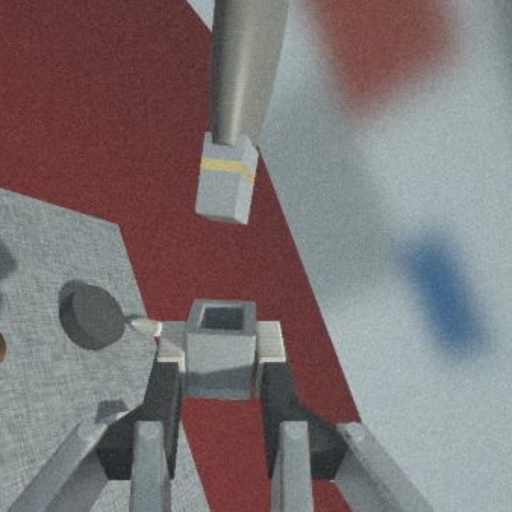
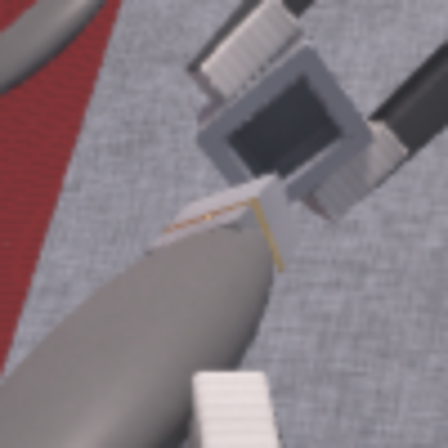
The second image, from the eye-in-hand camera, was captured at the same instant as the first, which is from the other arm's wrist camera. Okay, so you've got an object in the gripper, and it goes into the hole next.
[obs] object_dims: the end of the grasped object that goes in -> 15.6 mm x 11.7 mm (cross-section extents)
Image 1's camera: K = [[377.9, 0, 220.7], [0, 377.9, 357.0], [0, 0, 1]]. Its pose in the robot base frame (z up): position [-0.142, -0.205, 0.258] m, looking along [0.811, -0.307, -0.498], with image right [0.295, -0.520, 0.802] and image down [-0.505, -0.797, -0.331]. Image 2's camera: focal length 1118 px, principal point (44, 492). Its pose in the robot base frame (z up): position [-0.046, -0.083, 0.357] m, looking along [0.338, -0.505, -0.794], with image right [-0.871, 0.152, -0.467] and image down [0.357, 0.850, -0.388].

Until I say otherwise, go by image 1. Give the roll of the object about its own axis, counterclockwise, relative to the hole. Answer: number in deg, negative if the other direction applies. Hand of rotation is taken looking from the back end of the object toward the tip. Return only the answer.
-14.6
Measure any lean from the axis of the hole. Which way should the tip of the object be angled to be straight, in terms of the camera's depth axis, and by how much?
Away from the camera, 17.9°
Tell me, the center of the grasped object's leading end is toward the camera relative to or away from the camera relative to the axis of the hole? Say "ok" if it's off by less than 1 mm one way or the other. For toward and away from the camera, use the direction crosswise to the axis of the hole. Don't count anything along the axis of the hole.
away
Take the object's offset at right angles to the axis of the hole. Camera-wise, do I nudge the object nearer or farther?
nearer
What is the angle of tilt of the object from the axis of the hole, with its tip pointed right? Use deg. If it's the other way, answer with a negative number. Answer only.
-7.6
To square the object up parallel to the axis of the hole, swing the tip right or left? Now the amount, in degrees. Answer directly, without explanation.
right, 7.6°
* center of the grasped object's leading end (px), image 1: (222, 219)
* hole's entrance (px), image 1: (222, 316)
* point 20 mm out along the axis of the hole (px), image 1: (223, 253)
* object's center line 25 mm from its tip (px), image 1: (235, 127)
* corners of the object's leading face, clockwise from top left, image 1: (196, 213), (233, 217), (245, 224), (212, 220)
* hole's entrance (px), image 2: (284, 138)
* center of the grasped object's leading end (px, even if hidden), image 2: (247, 219)
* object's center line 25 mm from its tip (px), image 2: (195, 283)
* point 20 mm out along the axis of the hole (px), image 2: (290, 164)
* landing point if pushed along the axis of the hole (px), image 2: (244, 178)
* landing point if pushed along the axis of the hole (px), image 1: (220, 303)
